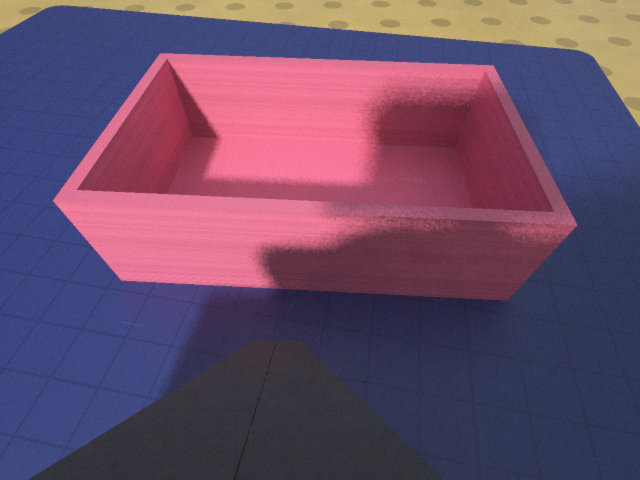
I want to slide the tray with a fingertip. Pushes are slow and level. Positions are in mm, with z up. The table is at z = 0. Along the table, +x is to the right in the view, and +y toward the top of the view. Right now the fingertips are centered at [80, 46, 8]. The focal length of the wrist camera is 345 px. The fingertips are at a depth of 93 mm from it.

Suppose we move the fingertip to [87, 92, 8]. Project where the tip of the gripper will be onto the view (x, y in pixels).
[308, 227]

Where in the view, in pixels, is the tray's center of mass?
[318, 177]

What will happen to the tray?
It slides along with almost no turn.
